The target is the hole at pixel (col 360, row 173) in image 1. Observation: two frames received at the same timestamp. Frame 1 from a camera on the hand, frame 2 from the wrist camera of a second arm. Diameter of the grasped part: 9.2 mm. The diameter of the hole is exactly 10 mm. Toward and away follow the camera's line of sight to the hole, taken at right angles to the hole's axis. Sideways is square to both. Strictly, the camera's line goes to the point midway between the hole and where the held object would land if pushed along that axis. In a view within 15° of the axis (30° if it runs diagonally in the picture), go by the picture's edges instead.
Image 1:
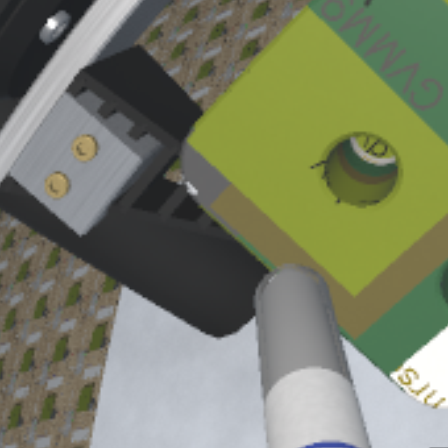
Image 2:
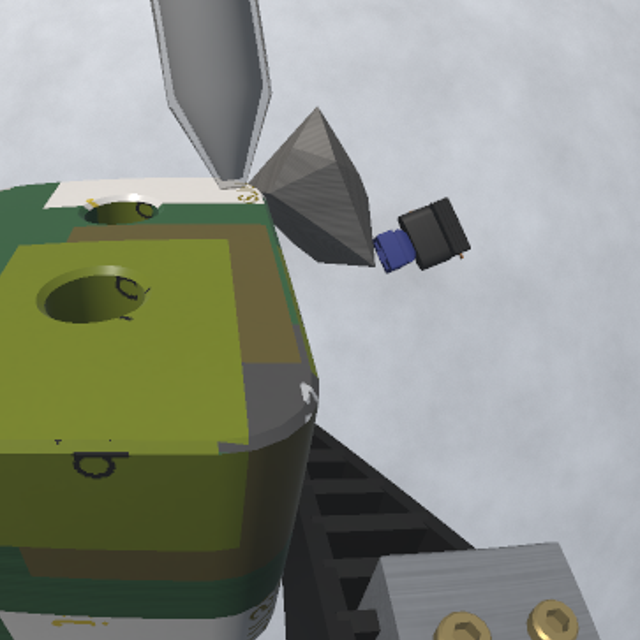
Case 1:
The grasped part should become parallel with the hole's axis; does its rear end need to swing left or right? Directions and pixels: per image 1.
left

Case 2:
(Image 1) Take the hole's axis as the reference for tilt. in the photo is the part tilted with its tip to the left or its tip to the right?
left

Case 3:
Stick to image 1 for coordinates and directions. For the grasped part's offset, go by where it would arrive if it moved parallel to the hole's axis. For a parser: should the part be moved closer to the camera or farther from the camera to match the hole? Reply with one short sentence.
It should be moved closer to the camera.

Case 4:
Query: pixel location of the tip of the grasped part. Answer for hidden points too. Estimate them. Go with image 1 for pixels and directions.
(287, 271)

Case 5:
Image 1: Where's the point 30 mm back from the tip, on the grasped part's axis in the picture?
(308, 395)

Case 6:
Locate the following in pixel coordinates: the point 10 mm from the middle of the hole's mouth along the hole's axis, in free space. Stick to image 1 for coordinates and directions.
(349, 193)

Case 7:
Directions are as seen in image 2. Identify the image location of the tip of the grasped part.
(232, 187)

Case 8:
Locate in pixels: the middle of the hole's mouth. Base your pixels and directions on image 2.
(93, 291)

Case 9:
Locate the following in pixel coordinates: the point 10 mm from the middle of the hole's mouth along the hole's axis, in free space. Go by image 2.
(83, 196)

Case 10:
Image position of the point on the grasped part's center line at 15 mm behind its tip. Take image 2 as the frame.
(208, 29)

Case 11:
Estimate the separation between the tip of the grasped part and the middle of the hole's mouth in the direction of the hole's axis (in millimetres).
10 mm

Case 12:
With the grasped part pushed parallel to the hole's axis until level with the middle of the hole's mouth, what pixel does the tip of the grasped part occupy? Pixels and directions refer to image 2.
(229, 282)

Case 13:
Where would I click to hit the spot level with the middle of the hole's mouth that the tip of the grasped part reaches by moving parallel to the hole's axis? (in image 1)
(302, 245)
